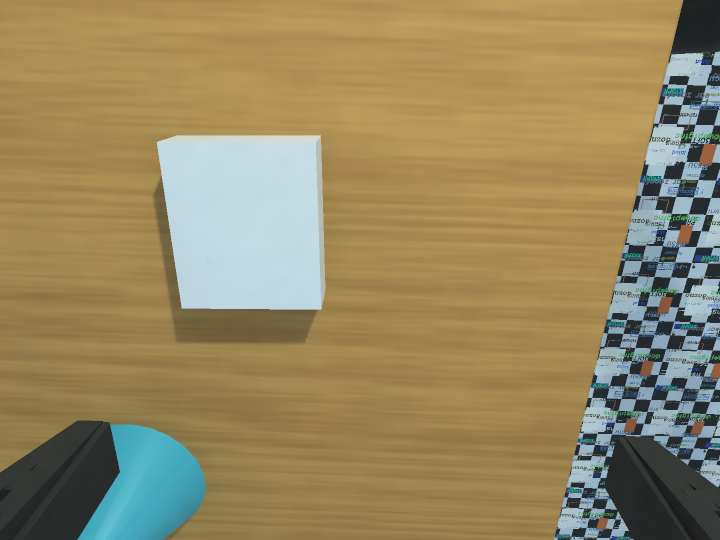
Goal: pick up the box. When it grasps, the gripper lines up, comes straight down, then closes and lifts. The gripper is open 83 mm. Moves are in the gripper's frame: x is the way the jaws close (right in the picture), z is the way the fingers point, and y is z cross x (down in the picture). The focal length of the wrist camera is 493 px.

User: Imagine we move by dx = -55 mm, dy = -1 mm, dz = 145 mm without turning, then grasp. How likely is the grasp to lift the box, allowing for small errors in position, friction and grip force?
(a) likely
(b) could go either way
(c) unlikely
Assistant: a

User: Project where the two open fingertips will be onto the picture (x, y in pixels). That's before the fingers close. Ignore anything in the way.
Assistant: (150, 210) and (337, 214)
